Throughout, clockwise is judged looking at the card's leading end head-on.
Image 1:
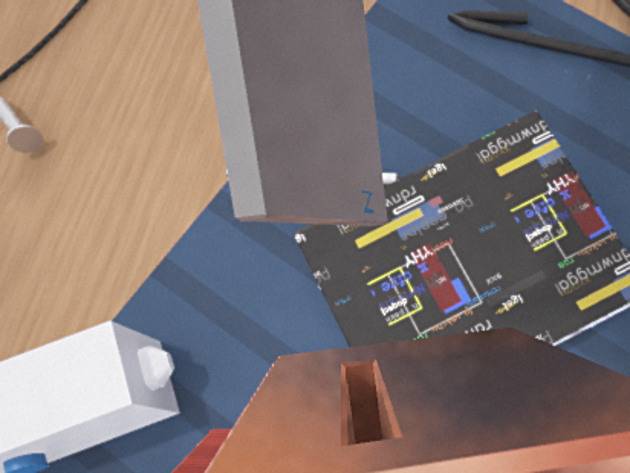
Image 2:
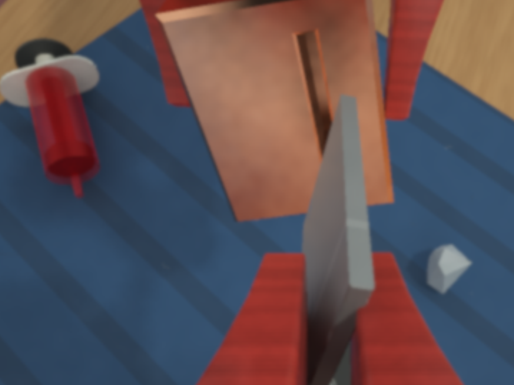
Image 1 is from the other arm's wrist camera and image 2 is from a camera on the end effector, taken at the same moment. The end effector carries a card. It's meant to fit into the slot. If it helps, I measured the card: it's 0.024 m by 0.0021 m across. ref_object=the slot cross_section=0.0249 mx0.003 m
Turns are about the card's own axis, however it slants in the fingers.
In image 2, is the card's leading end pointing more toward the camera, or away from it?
Away

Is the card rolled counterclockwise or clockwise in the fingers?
Counterclockwise

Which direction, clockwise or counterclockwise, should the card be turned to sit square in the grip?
Clockwise
